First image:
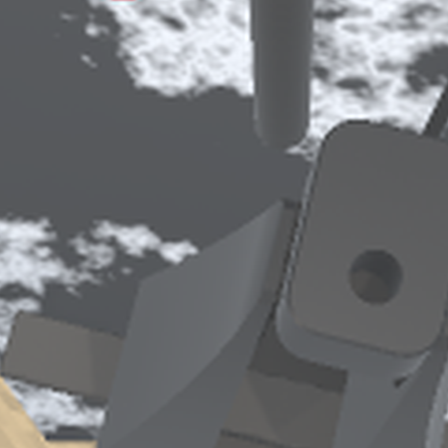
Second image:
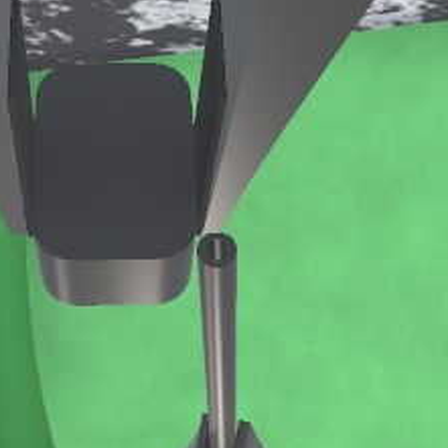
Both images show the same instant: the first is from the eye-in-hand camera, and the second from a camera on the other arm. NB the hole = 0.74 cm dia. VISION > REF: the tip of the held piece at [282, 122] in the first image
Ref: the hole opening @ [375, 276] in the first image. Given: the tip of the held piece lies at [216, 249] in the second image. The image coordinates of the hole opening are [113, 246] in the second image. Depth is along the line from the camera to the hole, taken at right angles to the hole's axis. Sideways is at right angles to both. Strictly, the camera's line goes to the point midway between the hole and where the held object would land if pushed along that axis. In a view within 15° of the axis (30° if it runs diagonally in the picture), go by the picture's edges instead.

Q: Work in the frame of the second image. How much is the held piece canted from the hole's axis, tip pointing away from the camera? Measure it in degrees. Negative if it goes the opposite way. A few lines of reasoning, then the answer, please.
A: Tip at [216, 249]
50 mm back along its center line: [220, 356]
If it were straight, that would be at [198, 348]
The difference has a component of 5.9 px nearer to the camera
At about 4.4 px/mm, that's 5.9 / 4.4 = 1.3 mm
Its tail end leans asin(1.3 / 50) = 1° that way, so its tip points further from the camera
Answer: 1
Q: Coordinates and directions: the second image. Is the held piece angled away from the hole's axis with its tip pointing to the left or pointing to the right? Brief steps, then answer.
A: Tip at [216, 249]
50 mm back along its center line: [220, 356]
If it were straight, that would be at [198, 348]
The difference has a component of 22.2 px to the right
At about 4.66 px/mm, that's 22.2 / 4.66 = 4.8 mm
Its tail end leans asin(4.8 / 50) = 6° that way, so its tip points to the left
Answer: left
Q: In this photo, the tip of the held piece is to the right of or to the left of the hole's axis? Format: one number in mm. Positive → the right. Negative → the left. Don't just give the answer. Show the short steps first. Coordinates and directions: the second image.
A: Tip at [216, 249], hole at [113, 246]
Gap along the axis ≈ 22.7 mm
Pushed straight in, it lands at [228, 185]
Its miss has a component of 109.7 px to the right
Scale that way ≈ 6.68 px/mm
Offset = 109.7 / 6.68 = 16.4 mm
Answer: 16.4
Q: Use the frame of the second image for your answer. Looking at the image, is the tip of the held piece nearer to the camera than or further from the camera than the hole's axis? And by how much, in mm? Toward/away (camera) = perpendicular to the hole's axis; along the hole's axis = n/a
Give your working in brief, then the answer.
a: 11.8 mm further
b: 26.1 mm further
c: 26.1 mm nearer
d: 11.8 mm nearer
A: The second image: tip at [216, 249], hole at [113, 246]
The first image: tip at [282, 122], hole at [375, 276]
Let g be the gap along the axis, d the offset away from the second image's camera, and s the offset to the right in the second image
s ≈ 16.4 mm
In the second image it looks 1.0 mm out along the axis: 0.43 g - 0.9 d + 0.11 s = 1.0
In the first image it looks 10.0 mm out along the axis: 0.27 g + 0.88 d - 0.4 s = 10.0
Solving: g = 22.8 mm, d = 11.8 mm
Answer: a
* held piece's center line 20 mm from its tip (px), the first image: [282, 71]
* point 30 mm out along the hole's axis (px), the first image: [410, 217]
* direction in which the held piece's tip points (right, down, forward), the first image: [-0.03, 0.44, 0.90]
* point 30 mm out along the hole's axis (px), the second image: [115, 320]
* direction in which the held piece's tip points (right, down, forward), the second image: [-0.09, -0.48, -0.87]
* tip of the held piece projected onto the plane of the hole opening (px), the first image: [266, 174]
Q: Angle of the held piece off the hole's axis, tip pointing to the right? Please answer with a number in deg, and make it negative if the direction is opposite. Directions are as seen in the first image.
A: 5
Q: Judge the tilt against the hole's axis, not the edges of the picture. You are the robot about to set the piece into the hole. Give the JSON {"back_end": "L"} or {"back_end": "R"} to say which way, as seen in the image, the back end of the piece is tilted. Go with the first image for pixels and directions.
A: {"back_end": "L"}
